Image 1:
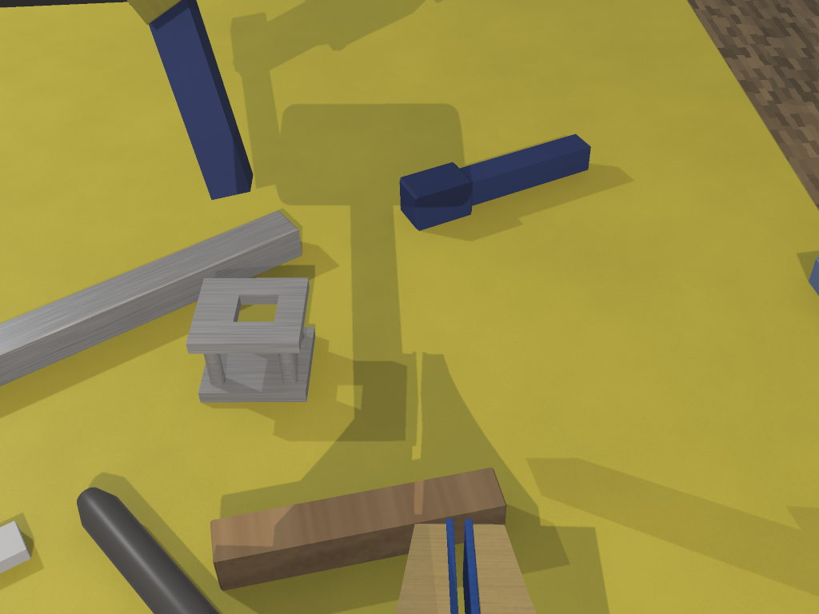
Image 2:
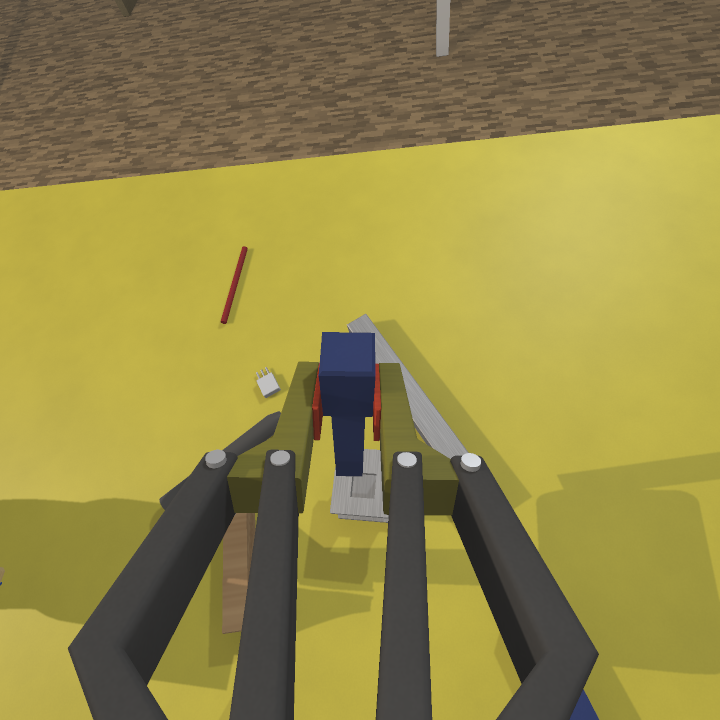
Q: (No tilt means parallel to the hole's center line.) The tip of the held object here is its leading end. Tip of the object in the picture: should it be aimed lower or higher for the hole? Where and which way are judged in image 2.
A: higher

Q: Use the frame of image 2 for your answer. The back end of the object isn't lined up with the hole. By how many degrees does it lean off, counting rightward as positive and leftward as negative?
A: +9°

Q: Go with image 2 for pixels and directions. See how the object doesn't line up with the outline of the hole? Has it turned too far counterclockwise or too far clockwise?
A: counterclockwise

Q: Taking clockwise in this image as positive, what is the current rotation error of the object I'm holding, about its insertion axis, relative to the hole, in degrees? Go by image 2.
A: -6°

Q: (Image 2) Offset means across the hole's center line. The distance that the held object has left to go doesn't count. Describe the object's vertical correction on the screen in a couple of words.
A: Move it down

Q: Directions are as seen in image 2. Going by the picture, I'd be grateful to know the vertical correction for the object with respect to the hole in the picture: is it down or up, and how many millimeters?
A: Down, 1 mm
